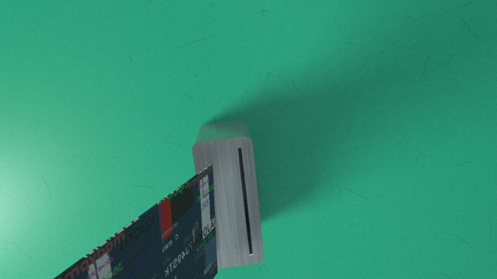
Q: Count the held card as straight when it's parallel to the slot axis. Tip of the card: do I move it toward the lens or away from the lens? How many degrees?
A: Away from the lens, 3°
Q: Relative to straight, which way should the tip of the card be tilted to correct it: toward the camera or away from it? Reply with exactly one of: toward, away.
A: away
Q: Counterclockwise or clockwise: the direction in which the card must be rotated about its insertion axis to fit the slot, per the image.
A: counterclockwise
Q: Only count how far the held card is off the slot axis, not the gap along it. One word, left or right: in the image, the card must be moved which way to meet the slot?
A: right
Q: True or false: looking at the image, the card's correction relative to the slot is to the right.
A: True
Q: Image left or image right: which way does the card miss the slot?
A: Image left
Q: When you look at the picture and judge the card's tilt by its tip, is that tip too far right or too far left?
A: The tip is too far right.
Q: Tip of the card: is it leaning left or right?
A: Right.
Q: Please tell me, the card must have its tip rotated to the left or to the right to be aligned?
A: To the left.
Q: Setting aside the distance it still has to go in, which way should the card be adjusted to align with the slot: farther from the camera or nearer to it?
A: Nearer
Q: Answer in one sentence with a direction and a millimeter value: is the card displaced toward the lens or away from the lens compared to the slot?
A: It is displaced 2 mm away from the lens.
